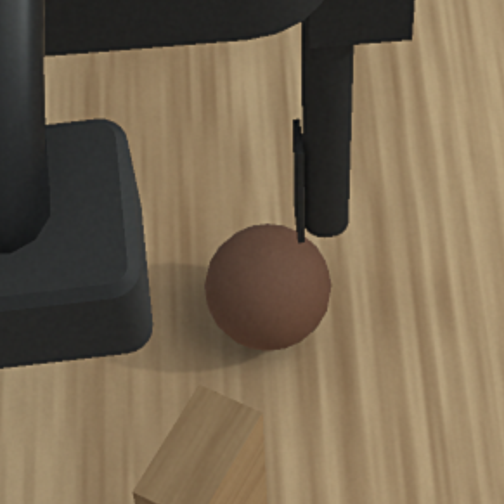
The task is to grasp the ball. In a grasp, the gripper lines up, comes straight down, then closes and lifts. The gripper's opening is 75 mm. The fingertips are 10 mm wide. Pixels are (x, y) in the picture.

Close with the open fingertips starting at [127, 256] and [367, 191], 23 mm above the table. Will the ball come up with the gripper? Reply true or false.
false
